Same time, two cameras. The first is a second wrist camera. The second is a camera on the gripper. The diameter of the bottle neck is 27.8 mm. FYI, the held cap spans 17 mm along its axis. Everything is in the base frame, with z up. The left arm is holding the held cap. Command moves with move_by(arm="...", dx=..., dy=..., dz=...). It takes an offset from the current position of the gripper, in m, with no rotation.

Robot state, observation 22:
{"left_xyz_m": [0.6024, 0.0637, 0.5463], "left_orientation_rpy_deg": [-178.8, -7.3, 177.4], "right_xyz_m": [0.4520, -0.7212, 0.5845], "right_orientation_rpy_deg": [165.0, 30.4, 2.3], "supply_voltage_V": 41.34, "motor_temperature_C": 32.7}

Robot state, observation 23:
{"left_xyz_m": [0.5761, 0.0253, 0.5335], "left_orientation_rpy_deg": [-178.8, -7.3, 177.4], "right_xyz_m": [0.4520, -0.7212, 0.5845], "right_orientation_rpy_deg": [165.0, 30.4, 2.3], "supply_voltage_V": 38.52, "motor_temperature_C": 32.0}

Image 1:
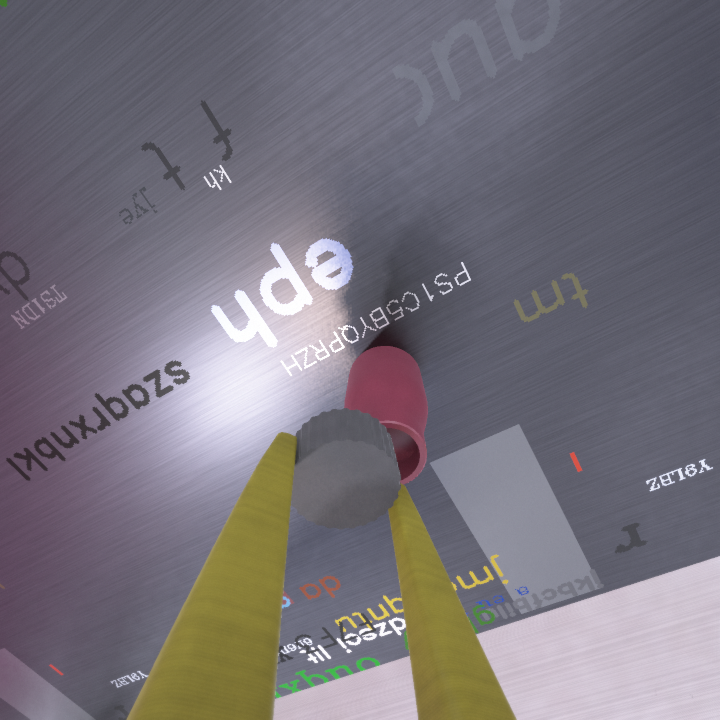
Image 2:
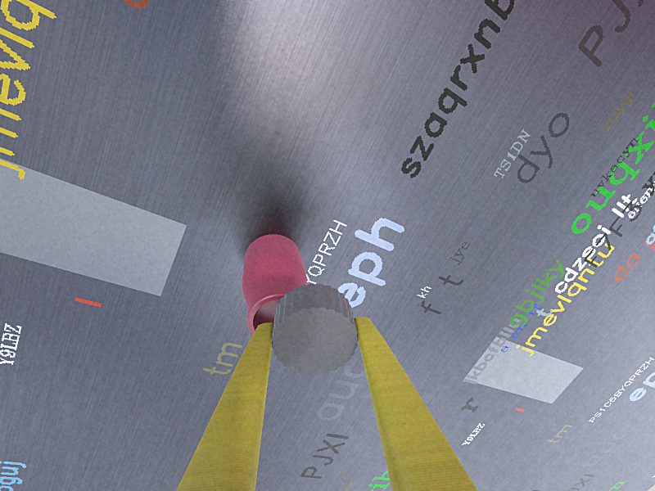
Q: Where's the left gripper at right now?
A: [0.5761, 0.0253, 0.5335]

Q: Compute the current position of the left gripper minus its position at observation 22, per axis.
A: [-0.0263, -0.0384, -0.0128]

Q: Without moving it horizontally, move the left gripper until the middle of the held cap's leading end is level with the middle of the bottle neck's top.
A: move_by(arm="left", dx=0.0000, dy=0.0000, dz=-0.0051)

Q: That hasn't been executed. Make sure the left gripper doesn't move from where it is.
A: move_by(arm="left", dx=0.0000, dy=0.0000, dz=0.0000)
